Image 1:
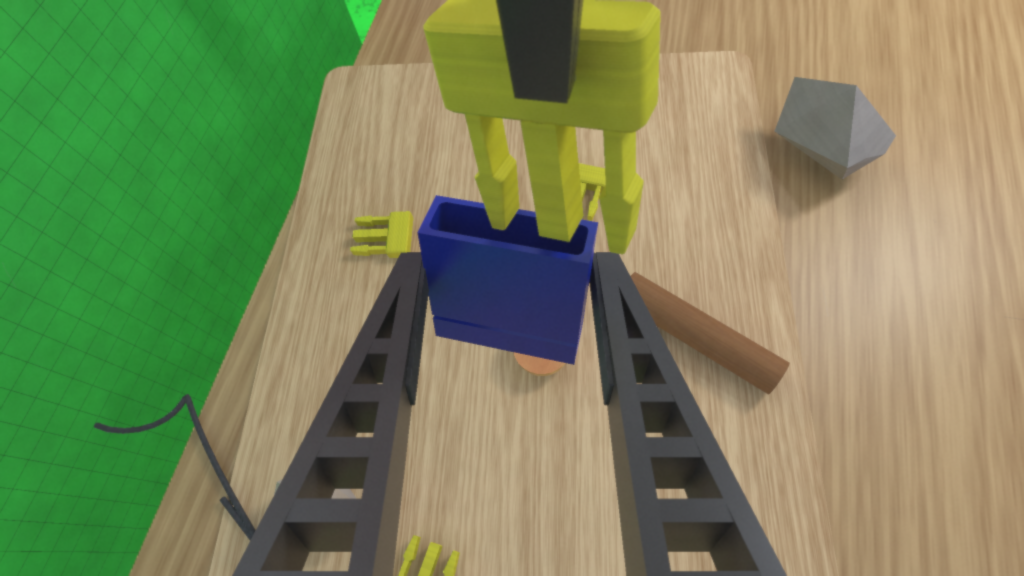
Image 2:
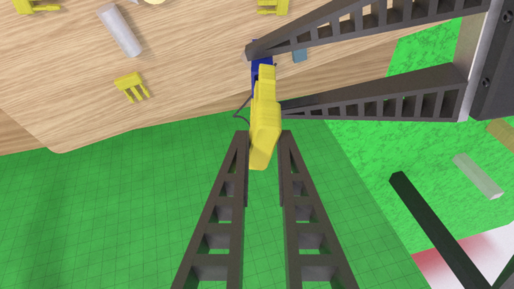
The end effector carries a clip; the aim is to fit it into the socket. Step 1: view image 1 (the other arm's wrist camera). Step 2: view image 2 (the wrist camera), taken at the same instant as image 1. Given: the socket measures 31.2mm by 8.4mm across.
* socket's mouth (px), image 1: (508, 227)
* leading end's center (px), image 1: (561, 227)
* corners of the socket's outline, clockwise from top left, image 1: (440, 201), (589, 226), (582, 256), (427, 228)
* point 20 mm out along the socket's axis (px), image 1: (507, 143)
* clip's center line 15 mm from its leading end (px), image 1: (553, 163)
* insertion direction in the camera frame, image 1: [0.01, 0.64, 0.77]
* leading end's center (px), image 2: (262, 85)
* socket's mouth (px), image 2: (262, 98)
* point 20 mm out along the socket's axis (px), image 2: (262, 123)
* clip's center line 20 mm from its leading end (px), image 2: (262, 114)
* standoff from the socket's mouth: 2 mm
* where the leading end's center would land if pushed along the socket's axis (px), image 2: (262, 82)
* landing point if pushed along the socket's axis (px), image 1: (561, 236)
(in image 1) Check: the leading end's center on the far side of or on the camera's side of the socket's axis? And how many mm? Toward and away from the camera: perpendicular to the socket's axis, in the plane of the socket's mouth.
2 mm to the camera's side
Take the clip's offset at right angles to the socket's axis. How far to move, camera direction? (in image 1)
2 mm away from the camera.
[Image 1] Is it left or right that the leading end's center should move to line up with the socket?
left
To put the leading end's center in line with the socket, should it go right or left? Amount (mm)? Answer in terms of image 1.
10 mm left
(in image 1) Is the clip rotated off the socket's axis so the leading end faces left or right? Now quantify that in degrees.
9° right
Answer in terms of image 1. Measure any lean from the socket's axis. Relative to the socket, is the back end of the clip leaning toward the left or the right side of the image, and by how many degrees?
Toward the left side, 9 degrees
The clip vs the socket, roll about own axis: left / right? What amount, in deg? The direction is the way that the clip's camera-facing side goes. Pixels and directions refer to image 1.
11° left
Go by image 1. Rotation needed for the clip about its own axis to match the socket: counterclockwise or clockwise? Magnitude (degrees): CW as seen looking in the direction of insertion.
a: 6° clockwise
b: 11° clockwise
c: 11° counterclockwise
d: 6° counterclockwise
c
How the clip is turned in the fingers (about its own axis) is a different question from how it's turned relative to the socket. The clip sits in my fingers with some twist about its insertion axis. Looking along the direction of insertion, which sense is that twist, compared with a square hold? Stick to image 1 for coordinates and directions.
Clockwise
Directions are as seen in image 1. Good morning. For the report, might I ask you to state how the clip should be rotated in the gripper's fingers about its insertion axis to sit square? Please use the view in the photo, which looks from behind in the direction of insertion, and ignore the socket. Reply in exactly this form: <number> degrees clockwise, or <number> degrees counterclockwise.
11 degrees counterclockwise
